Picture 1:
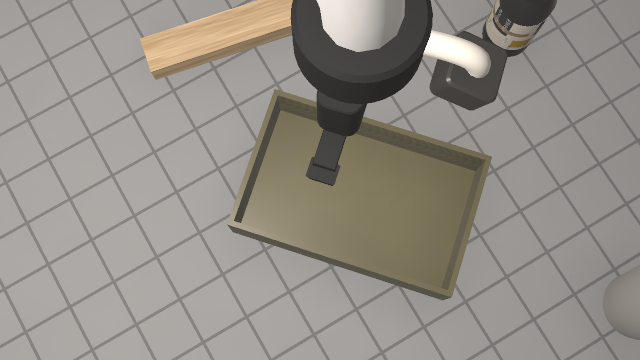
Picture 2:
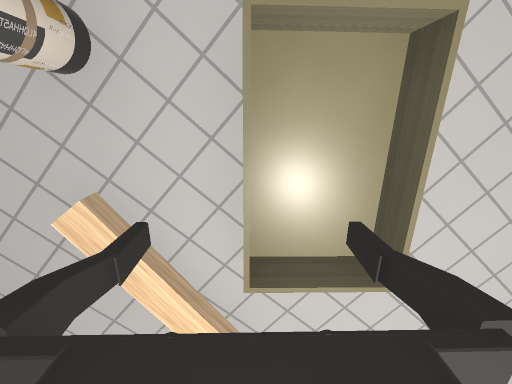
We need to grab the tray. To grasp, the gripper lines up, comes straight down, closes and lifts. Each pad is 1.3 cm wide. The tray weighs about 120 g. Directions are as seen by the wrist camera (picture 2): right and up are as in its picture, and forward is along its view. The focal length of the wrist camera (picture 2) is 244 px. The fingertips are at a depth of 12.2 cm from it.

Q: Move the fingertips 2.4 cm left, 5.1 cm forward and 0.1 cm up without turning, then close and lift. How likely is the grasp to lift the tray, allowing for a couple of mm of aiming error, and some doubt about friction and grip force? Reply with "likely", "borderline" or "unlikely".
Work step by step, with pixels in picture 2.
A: Open fingertips: (147, 220) and (287, 219)
Their height above the table: 1.8 cm
Way in: clear.
The fingers overlap it by 2.3 cm from their tips.
Width at the pads: 0.4 cm
Once gripped, the pads press on it head-on.
Weight: about 120 g
Center of mass: (323, 163), 6.5 cm horizontally from the middle of where it's gripped
The pads can hold that.
Answer: likely
